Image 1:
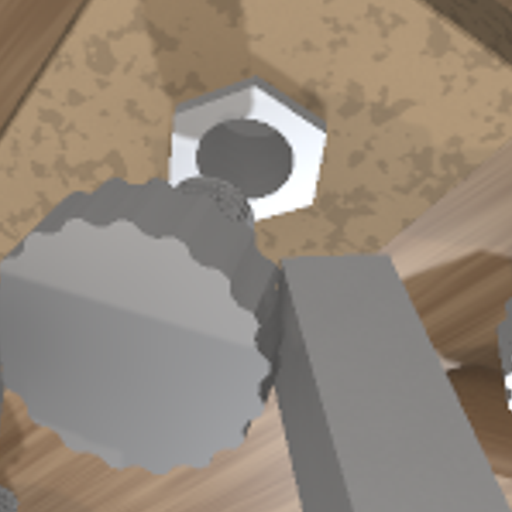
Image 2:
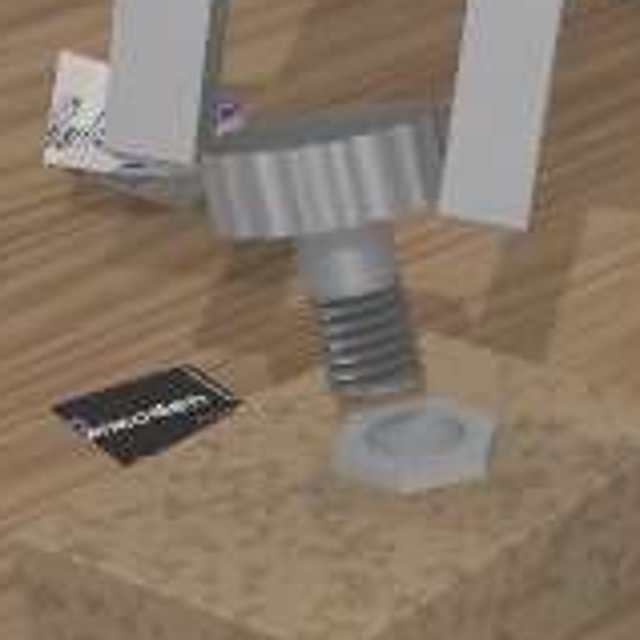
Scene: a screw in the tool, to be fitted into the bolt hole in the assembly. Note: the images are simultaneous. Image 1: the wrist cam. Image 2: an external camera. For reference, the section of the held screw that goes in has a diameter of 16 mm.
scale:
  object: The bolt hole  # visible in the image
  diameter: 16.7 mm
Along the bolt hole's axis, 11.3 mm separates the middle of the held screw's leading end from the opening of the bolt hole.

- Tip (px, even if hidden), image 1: [209, 217]
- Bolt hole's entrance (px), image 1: [244, 160]
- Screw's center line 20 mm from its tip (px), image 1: [172, 273]
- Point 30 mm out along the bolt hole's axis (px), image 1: [224, 274]
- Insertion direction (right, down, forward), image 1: [0.20, -0.64, 0.74]
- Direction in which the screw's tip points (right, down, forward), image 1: [0.35, -0.45, 0.82]
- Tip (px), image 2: [378, 385]
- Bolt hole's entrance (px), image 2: [416, 434]
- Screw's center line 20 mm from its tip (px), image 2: [349, 265]
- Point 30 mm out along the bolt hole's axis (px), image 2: [397, 269]
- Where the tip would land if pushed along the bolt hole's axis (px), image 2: [385, 446]
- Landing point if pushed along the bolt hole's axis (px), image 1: [217, 178]
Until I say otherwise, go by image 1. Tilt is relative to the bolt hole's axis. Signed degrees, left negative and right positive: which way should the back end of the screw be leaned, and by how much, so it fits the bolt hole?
+10.0°
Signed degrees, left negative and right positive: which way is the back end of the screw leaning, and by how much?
-10.0°
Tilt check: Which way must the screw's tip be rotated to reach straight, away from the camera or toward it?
The tip must be rotated 10.8° toward the camera.
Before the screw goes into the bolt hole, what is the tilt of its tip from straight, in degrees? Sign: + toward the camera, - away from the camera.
-10.8°
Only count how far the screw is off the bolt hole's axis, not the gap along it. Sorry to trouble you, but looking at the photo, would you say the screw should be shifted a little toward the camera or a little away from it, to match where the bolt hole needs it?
toward
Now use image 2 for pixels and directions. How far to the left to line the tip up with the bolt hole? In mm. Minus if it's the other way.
-5.2
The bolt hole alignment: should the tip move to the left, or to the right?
Right
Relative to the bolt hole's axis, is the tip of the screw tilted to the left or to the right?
Right
